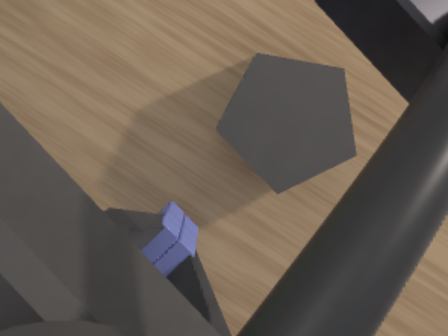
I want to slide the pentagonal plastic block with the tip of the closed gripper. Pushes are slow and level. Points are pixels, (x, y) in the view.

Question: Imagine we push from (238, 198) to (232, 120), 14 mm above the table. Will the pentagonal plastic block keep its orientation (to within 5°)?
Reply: No.
